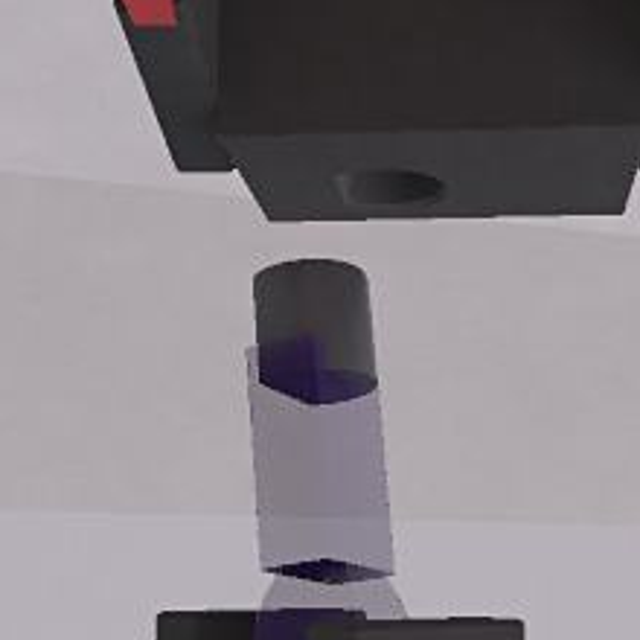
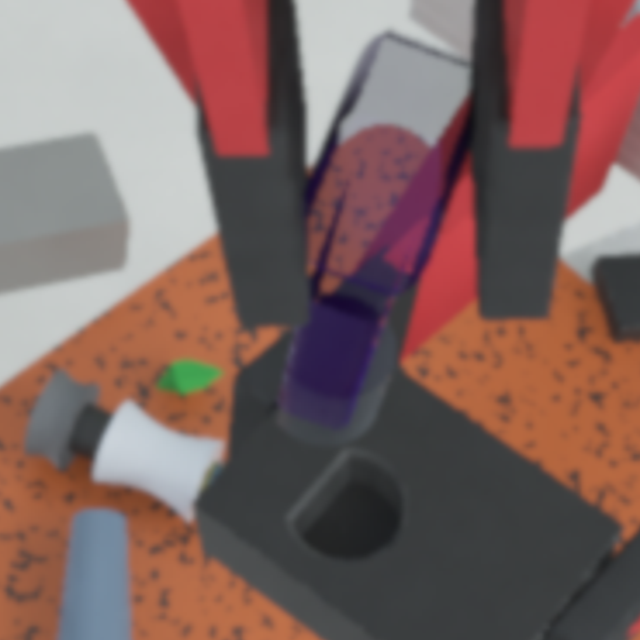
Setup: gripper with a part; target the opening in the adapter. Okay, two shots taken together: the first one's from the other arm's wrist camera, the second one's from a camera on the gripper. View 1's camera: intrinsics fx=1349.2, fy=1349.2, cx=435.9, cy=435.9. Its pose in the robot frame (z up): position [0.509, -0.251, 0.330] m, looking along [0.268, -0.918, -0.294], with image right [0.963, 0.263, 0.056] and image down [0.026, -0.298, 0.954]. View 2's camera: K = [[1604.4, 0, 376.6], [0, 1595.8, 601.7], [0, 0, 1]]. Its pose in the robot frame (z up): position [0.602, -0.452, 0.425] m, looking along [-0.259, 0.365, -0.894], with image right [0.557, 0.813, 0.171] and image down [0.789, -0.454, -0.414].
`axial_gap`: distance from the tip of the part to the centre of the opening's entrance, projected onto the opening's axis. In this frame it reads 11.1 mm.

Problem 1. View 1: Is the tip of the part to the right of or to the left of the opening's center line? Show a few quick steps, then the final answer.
Leading end at (307, 280), opening at (382, 191)
Gap along the axis ≈ 11.1 mm
Pushed straight in, it lands at (308, 179)
Its miss has a component of 74.5 px to the left
Scale that way ≈ 9.27 px/mm
Offset = 74.5 / 9.27 = 8.0 mm
Final answer: Left
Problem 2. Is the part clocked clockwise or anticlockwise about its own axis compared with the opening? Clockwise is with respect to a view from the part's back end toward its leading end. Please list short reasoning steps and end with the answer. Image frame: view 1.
Across its leading end, its midline runs from (268, 290) to (348, 270)
Matched to the opening, that would run from (262, 285) to (352, 275)
So it's rolled about 20° anticlockwise
Final answer: Anticlockwise
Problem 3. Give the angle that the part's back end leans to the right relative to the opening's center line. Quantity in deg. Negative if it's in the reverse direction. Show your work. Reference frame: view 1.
Leading end at (307, 280)
30 mm back along its center line: (329, 562)
If it were straight, that would be at (306, 566)
The difference has a component of 23.7 px to the right
At about 9.92 px/mm, that's 23.7 / 9.92 = 2.4 mm
Its back end leans asin(2.4 / 30) = 5° that way, so its leading end points to the left
Final answer: 5
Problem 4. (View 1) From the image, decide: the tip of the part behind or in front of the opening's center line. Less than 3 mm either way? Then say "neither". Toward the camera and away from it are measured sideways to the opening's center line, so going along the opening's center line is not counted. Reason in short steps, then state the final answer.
View 1: leading end at (307, 280), opening at (382, 191)
View 2: leading end at (321, 397), opening at (346, 504)
Let g be the gap along the axis, d the offset away from view 1's camera, and s the offset to the right in view 1
s ≈ -8.0 mm
In view 1 it looks 9.3 mm out along the axis: 0.95 g + 0.3 d + 0.01 s = 9.3
In view 2 it looks 12.1 mm out along the axis: 0.38 g - 0.67 d - 0.64 s = 12.1
Solving: g = 11.2 mm, d = -4.1 mm
Final answer: In front
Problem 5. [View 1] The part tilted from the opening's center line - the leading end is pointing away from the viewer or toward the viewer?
Away
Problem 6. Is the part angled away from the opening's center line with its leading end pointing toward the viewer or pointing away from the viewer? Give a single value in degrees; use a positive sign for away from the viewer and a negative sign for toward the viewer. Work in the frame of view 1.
7
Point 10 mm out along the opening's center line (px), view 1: (383, 280)
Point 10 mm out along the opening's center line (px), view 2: (347, 470)
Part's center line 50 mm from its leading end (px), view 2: (404, 117)
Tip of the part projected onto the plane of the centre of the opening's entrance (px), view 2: (322, 439)
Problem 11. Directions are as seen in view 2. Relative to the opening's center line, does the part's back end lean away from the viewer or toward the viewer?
Away
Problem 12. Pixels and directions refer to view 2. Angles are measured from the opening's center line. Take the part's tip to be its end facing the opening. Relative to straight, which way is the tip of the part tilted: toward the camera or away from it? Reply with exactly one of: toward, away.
toward
